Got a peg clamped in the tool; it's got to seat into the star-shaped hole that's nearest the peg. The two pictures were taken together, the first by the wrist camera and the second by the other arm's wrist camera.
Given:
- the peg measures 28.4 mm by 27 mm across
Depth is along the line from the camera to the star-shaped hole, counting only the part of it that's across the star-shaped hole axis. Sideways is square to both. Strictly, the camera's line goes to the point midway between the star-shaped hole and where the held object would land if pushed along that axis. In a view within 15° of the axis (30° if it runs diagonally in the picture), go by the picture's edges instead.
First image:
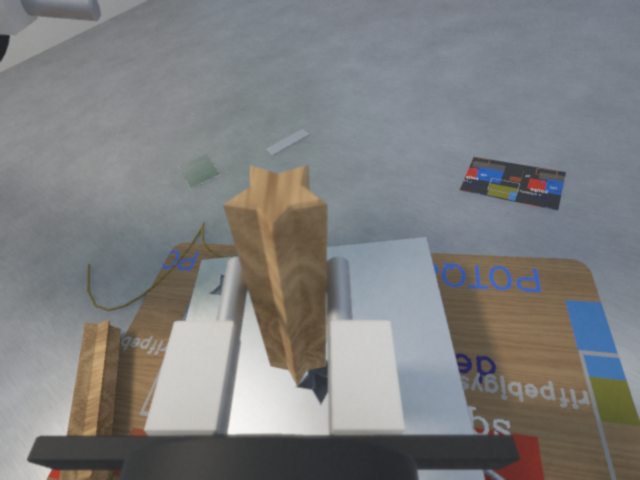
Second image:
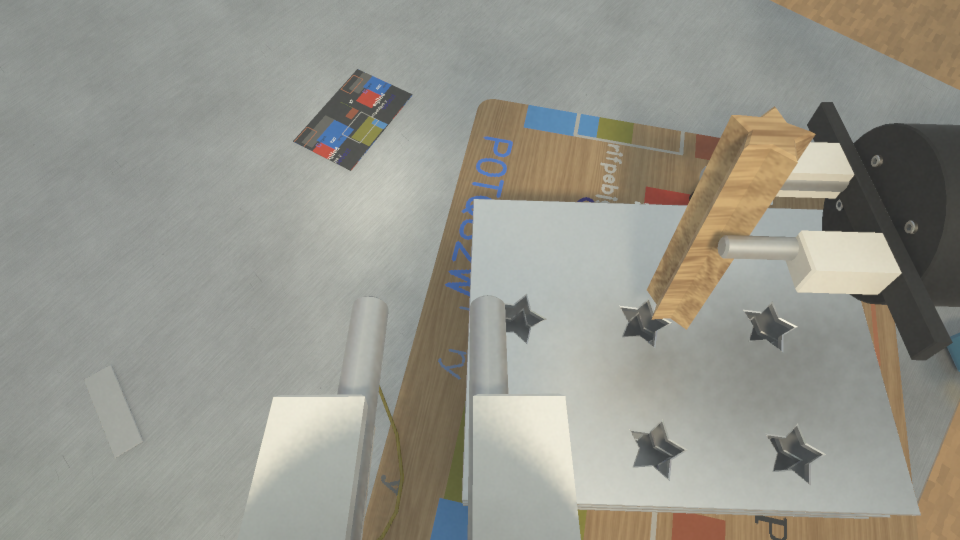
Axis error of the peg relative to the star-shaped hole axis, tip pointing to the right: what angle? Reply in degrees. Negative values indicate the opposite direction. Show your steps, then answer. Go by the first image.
Tip at (298, 358)
50 mm back along its center line: (292, 310)
If it were straight, that would be at (273, 310)
The difference has a component of 16.8 px to the right
At about 2.44 px/mm, that's 16.8 / 2.44 = 6.9 mm
Its rear end leans asin(6.9 / 50) = 8° that way, so its tip points to the left
Answer: -8
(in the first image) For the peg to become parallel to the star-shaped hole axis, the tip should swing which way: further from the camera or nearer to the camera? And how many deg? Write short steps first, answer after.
Tip at (298, 358)
50 mm back along its center line: (292, 310)
If it were straight, that would be at (273, 310)
The difference has a component of 7.4 px nearer to the camera
At about 2.03 px/mm, that's 7.4 / 2.03 = 3.6 mm
Its rear end leans asin(3.6 / 50) = 4° that way, so its tip points further from the camera
Answer: Nearer, 4 degrees
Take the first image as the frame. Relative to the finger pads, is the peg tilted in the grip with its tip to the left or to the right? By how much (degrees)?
0 degrees
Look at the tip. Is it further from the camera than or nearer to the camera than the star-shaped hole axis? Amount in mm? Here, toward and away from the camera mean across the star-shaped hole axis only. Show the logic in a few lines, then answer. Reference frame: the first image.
The first image: tip at (298, 358), star-shaped hole at (320, 377)
The second image: tip at (672, 306), star-shaped hole at (643, 322)
Let g be the gap along the axis, d the offset away from the first image's camera, and s the offset to the right in the first image
s ≈ -6.5 mm
In the first image it looks 13.2 mm out along the axis: 0.37 g + 0.93 d + 0.03 s = 13.2
In the second image it looks 15.1 mm out along the axis: 0.44 g - 0.82 d + 0.38 s = 15.1
Solving: g = 38.3 mm, d = -0.9 mm
Answer: Nearer, 0.9 mm
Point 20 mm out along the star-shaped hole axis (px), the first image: (315, 364)
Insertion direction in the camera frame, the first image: [0.16, 0.64, 0.75]
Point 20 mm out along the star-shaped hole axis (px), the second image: (653, 309)
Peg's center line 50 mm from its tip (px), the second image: (705, 247)
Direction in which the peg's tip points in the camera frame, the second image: [-0.02, 0.57, 0.82]
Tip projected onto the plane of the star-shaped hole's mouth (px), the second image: (650, 331)
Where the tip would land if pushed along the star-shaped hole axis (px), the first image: (311, 383)
